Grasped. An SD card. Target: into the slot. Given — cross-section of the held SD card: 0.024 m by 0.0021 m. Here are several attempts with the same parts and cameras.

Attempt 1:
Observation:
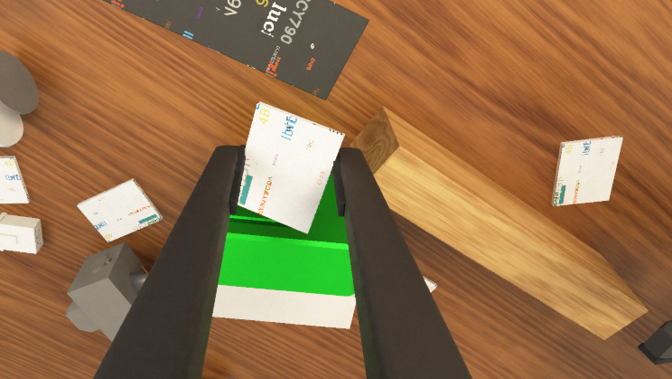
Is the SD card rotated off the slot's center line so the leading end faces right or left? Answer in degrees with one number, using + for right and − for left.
-9
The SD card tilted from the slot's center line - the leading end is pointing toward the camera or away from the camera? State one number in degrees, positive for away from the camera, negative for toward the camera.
-1
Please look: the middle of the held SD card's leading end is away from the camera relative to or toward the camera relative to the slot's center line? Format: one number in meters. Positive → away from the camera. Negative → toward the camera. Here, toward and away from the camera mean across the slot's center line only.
-0.0153
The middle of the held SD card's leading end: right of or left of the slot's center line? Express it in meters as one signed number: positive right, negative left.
+0.0040
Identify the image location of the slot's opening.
(256, 221)
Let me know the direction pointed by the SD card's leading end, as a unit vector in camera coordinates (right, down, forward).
[-0.26, 0.84, 0.48]
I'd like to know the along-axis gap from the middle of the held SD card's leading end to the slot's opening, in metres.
0.0135 m

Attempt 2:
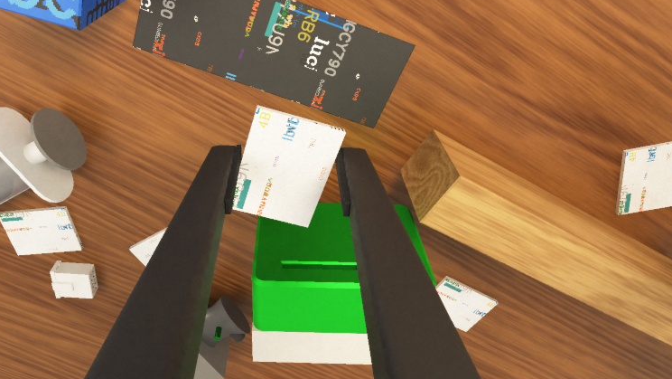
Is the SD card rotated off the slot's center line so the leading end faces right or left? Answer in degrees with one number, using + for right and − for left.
-16
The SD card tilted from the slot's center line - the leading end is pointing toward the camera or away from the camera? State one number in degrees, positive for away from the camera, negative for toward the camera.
-2
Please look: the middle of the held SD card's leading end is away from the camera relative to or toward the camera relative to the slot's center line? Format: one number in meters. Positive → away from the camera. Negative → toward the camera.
-0.0063
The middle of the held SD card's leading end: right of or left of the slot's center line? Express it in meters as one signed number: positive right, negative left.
-0.0162
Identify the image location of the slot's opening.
(319, 265)
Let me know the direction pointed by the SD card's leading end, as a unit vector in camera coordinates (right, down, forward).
[-0.28, 0.83, 0.47]
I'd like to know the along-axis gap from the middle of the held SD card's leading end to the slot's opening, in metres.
0.0237 m

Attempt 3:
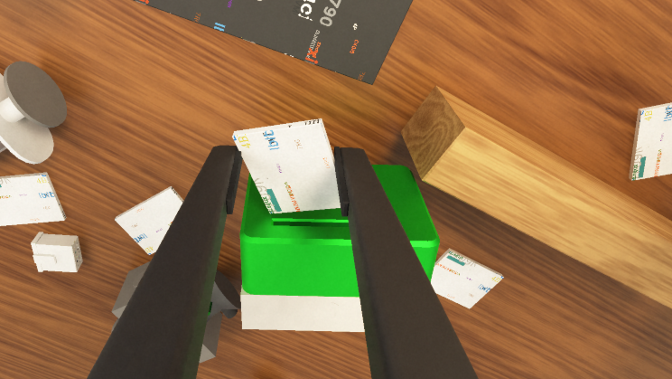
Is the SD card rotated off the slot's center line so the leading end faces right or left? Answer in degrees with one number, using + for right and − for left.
+17
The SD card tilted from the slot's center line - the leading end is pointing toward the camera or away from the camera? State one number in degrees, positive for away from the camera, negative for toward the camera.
+14
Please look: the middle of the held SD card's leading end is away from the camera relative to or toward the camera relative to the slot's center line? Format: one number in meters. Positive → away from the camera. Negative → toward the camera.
+0.0013
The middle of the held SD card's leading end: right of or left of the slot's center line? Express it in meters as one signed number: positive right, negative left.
-0.0018
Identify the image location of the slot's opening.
(313, 222)
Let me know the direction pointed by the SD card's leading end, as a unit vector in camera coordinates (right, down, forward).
[0.30, 0.70, 0.65]
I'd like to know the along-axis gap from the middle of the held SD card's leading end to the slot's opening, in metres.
0.0043 m

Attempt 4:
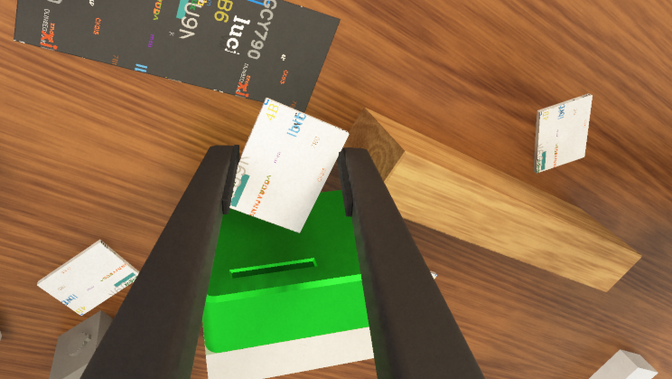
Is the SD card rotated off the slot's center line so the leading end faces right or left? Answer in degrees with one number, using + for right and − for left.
-24
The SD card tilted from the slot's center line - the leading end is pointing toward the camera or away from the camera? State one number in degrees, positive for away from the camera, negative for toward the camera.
-11
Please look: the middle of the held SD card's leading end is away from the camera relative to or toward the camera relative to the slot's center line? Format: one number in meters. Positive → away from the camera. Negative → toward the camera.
+0.0041
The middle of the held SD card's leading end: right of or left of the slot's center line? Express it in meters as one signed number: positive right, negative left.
-0.0036
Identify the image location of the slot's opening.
(273, 268)
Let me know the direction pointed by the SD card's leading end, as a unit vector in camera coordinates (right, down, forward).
[-0.40, 0.87, 0.29]
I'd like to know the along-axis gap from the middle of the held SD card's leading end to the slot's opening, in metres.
0.0151 m
